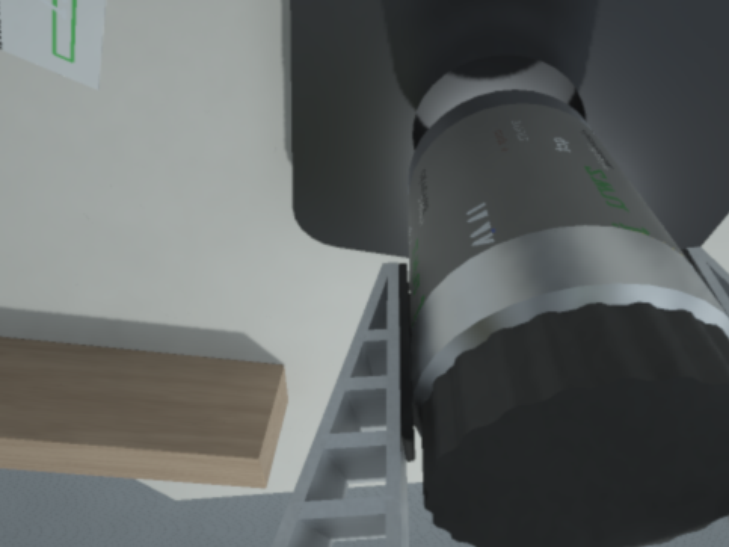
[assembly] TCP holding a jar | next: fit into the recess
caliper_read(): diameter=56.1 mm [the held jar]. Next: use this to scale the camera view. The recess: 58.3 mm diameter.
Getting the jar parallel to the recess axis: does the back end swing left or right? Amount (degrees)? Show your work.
Leading end at [502, 178]
50 mm back along its center line: [541, 299]
If it were straight, that would be at [520, 319]
The difference has a component of 22.8 px right
At about 4.68 px/mm, that's 22.8 / 4.68 = 4.9 mm
Its back end leans asin(4.9 / 50) = 6° that way, so its leading end points left
So: Left, 6°
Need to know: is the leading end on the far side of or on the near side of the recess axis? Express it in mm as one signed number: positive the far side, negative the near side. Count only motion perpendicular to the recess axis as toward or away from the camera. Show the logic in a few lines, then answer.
Leading end at [502, 178], recess at [498, 138]
Gap along the axis ≈ 25.0 mm
Pushed straight in, it lands at [496, 132]
Its miss has a component of 6.2 px to the near side
Scale that way ≈ 2.51 px/mm
Offset = 6.2 / 2.51 = 2.5 mm
So: -2.5
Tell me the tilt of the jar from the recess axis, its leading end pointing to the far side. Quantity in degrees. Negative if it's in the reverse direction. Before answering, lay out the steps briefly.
If it were straight, the jar would be seen about 39° from end-on
It's seen about 33° from end-on
Its back end leans 39 - 33 = 6° to the near side, so its leading end points to the far side
So: 6
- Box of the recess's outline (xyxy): [412, 55, 586, 202]
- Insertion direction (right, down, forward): [0.02, -0.69, 0.73]
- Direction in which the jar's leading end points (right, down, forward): [-0.05, -0.59, 0.81]
